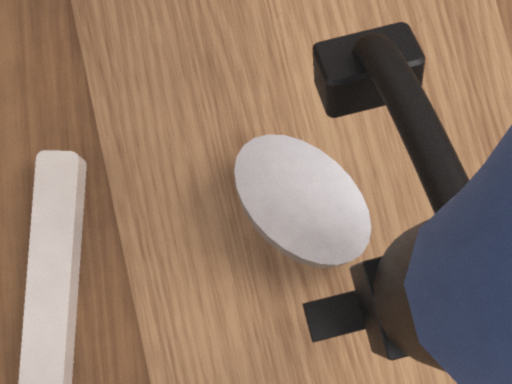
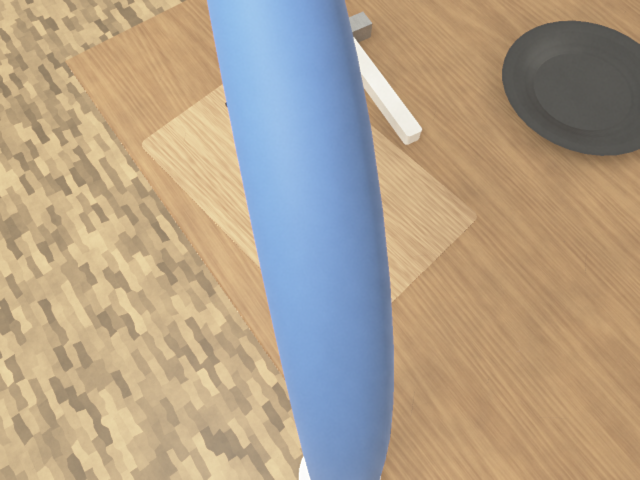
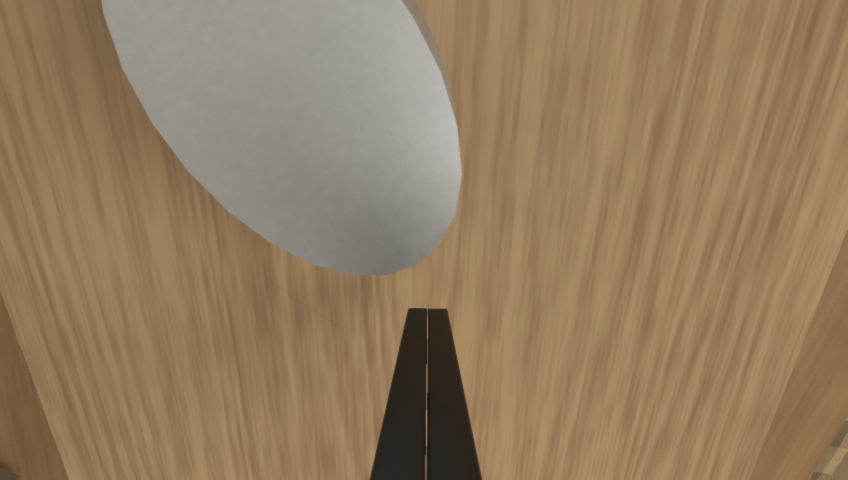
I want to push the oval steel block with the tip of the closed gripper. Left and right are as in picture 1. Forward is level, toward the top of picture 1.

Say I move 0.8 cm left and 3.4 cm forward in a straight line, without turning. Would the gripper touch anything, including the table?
Yes.
